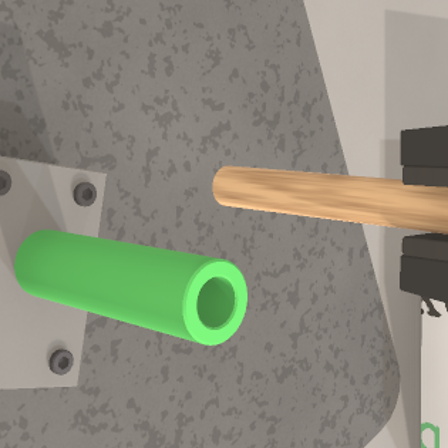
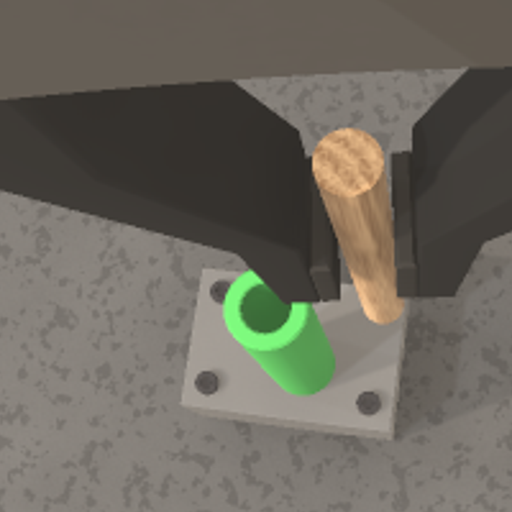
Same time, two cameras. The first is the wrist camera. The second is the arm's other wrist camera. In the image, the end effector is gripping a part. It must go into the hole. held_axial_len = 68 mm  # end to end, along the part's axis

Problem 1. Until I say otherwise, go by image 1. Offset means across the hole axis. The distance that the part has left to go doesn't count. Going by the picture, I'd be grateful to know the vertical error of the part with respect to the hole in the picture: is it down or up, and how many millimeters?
Up, 19.0 mm
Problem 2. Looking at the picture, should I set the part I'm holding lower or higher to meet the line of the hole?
lower
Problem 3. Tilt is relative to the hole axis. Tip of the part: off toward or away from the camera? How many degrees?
Toward, 2°
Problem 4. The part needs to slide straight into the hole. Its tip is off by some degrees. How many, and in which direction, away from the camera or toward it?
2 degrees, toward the camera.
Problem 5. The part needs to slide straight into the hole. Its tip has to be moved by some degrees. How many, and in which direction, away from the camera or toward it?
2 degrees, away from the camera.
